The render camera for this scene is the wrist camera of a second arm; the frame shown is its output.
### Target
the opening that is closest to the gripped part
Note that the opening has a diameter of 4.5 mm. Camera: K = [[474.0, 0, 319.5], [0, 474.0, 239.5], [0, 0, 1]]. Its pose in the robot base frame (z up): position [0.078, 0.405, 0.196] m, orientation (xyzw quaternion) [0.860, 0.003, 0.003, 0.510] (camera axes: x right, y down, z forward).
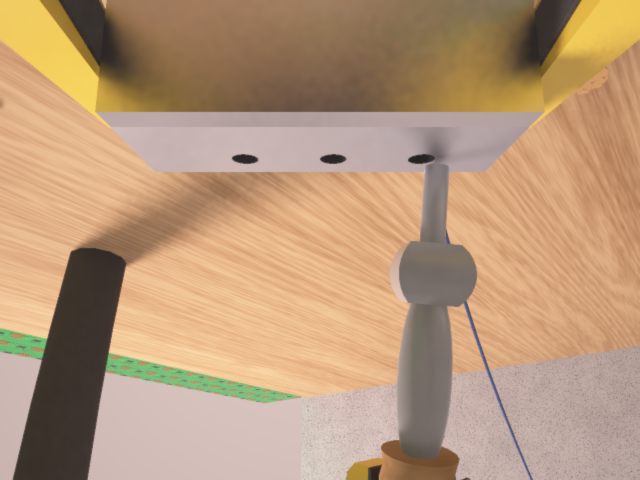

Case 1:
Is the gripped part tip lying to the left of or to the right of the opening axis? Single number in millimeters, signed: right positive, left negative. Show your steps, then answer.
Tip at (437, 166), opening at (421, 159)
Gap along the axis ≈ 1.0 mm
Pushed straight in, it lands at (436, 161)
Its miss has a component of 15.4 px right
Scale that way ≈ 6.05 px/mm
Offset = 15.4 / 6.05 = 2.5 mm
Answer: 2.5

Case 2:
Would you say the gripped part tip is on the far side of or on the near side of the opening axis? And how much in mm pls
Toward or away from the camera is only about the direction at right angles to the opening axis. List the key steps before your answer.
Tip at (437, 166), opening at (421, 159)
Gap along the axis ≈ 1.0 mm
Pushed straight in, it lands at (436, 161)
Its miss has a component of 3.4 px to the far side
Scale that way ≈ 2.09 px/mm
Offset = 3.4 / 2.09 = 1.6 mm
Answer: Far side, 1.6 mm

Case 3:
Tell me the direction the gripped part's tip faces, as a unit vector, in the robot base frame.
[0.08, 0.39, -0.92]

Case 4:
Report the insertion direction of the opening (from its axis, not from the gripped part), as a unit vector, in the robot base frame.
[0.00, 0.29, -0.96]

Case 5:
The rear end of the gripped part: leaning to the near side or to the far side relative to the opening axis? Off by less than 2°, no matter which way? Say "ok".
Far side

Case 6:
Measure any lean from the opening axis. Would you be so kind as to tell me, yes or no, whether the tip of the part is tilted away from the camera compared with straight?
No

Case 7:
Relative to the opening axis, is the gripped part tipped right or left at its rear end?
Left

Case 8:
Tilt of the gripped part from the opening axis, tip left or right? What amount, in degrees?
Right, 6°
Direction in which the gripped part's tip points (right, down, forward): [0.08, -0.99, 0.10]
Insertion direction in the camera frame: [0.00, -0.98, 0.20]
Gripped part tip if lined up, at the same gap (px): (421, 164)
